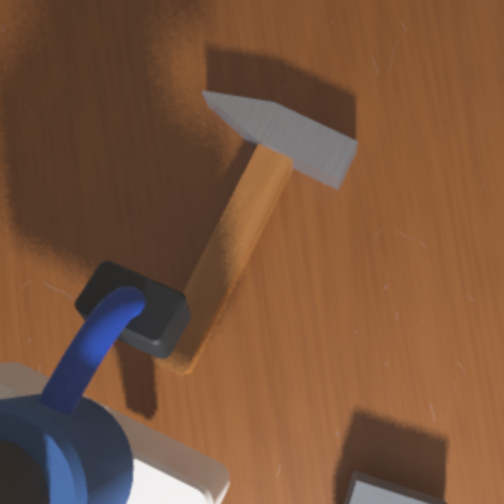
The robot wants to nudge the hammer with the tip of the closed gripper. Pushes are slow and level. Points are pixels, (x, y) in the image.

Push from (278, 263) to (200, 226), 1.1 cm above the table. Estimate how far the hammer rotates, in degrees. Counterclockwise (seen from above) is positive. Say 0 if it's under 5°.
-31
